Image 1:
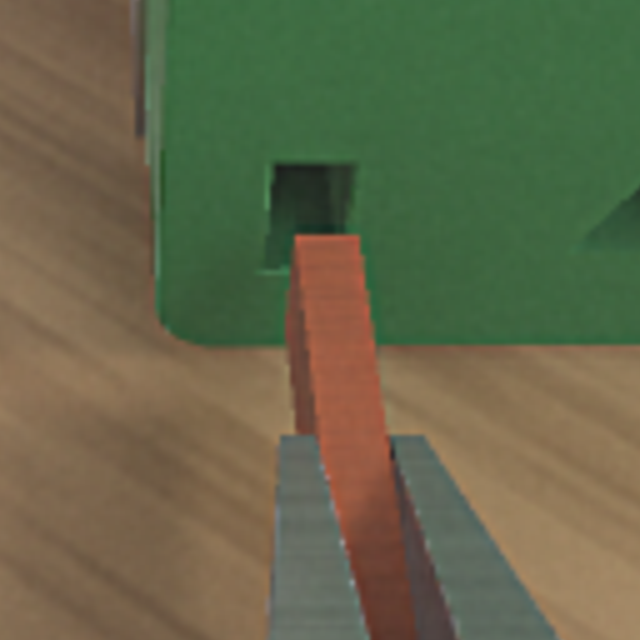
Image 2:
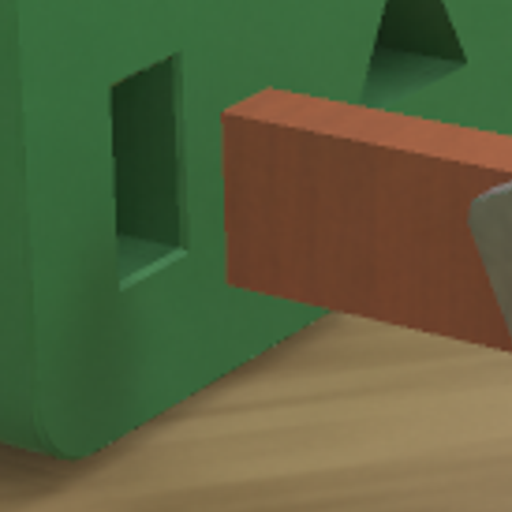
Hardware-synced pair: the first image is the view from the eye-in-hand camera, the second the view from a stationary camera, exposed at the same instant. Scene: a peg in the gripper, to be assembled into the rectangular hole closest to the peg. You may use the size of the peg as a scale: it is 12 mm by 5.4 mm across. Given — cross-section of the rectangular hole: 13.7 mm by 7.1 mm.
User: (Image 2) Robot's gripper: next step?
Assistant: It's lined up and straight, so guide it straight in.
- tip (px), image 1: [320, 282]
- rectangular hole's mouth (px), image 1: [307, 220]
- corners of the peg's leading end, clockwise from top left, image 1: [294, 235], [358, 234], [344, 326], [284, 327]
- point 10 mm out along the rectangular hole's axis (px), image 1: [317, 304]
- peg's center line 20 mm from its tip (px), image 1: [344, 467]
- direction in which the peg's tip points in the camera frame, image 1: [-0.01, -0.76, 0.65]
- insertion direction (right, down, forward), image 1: [0.00, -0.76, 0.65]
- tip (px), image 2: [247, 186]
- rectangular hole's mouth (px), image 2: [150, 170]
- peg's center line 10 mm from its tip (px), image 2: [376, 214]
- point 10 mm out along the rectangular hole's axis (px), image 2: [274, 198]
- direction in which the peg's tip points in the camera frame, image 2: [-0.80, -0.18, 0.58]
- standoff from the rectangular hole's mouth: 7.6 mm
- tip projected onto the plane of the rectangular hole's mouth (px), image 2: [154, 165]
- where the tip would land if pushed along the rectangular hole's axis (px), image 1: [313, 219]
